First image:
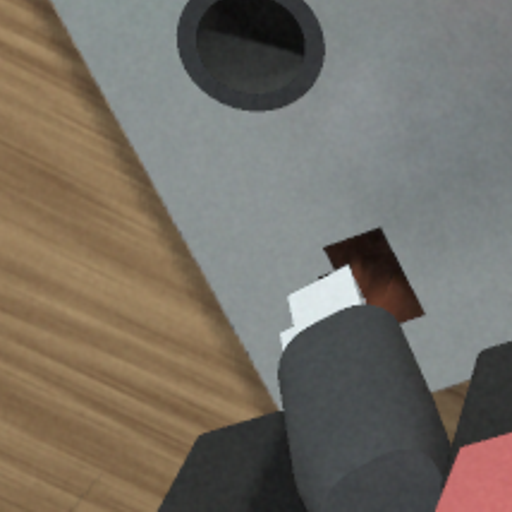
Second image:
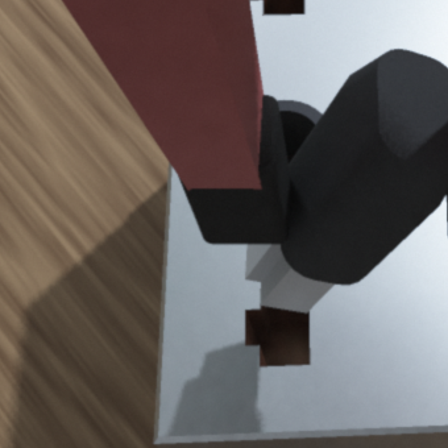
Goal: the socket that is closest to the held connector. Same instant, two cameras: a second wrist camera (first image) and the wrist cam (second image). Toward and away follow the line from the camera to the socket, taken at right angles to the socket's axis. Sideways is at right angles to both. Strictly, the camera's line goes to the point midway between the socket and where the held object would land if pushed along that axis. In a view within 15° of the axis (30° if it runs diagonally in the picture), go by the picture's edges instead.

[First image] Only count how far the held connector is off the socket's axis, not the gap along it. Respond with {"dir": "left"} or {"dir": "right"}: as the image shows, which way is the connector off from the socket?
{"dir": "left"}
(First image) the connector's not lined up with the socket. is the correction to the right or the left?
to the right
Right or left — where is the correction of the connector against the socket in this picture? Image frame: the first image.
Right
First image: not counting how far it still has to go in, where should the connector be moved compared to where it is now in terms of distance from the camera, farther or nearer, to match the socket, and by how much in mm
farther, 3.0 mm
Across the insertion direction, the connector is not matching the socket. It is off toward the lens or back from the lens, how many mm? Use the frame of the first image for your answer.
Toward the lens, 3.0 mm.
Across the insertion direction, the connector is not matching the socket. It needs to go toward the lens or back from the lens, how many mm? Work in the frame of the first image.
Back from the lens, 3.0 mm.
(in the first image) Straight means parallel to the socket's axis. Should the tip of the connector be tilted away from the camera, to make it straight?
No
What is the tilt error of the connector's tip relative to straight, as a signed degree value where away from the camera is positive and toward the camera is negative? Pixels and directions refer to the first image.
+19°
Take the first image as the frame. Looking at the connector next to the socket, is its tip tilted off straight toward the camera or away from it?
Its tip is tilted off away from the camera.
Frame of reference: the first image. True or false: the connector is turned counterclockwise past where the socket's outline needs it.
False
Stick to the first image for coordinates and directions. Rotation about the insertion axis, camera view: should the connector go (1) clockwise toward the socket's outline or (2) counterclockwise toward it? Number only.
2
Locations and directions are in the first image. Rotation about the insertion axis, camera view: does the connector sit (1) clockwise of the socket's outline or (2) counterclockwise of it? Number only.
1
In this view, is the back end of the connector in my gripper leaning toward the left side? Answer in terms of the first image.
No
